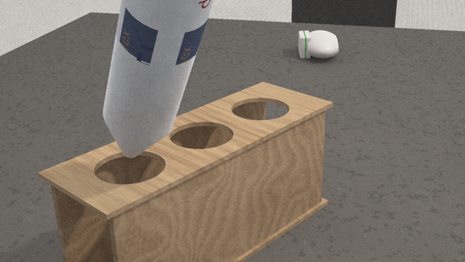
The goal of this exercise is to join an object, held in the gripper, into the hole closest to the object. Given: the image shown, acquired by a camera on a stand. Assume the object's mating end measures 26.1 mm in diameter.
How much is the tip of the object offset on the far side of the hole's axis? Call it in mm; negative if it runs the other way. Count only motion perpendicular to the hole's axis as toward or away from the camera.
-2.2

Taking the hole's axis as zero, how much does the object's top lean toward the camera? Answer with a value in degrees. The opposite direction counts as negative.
30

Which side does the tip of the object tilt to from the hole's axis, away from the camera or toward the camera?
Away

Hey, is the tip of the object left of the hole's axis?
No

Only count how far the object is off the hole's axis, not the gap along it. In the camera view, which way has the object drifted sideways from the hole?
To the right

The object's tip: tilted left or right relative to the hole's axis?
Left

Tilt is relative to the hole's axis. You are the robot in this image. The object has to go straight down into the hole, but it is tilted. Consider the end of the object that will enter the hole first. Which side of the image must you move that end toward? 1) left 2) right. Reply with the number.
2

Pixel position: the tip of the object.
(130, 151)

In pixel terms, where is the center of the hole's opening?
(130, 166)

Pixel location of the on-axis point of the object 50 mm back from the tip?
(151, 65)

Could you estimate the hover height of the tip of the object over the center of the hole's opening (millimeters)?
8.0 mm

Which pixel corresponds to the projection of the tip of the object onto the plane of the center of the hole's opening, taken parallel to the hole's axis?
(131, 169)

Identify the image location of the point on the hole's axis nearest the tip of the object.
(128, 148)
